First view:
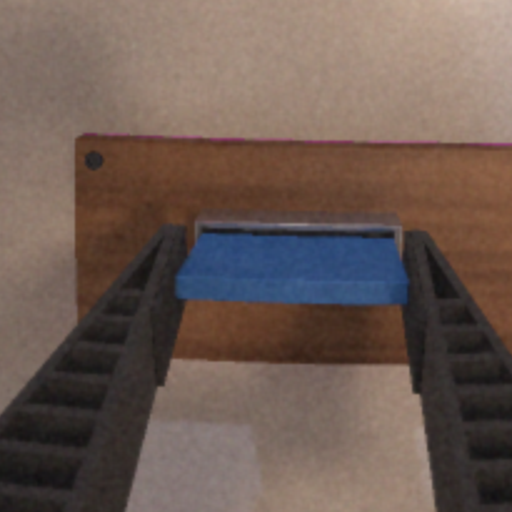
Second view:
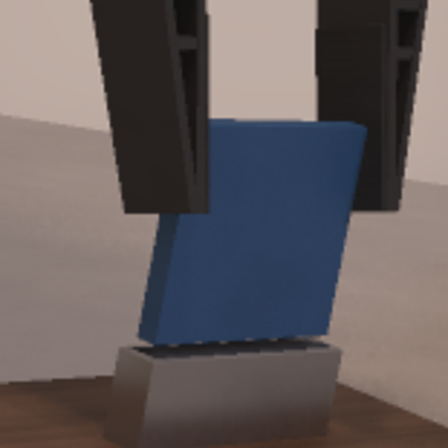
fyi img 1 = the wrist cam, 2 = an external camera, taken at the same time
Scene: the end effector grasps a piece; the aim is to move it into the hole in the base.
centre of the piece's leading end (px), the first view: (297, 246)
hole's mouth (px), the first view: (297, 242)
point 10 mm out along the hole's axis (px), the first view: (296, 252)
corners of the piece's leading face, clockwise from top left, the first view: (202, 233), (393, 237), (392, 257), (202, 252)
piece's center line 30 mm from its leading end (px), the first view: (293, 279)
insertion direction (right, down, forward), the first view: [-0.01, 0.01, 1.00]
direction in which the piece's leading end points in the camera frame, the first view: [0.00, 0.01, 1.00]
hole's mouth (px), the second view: (234, 347)
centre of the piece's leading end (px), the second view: (234, 337)
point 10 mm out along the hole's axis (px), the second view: (244, 293)
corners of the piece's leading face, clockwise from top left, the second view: (136, 338), (309, 328), (327, 336), (154, 345)
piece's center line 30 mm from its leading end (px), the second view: (265, 174)
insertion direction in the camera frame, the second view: [-0.18, 0.97, 0.16]
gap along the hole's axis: 2 mm
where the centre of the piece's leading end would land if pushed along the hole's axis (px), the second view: (232, 346)
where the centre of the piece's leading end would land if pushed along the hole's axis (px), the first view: (297, 244)
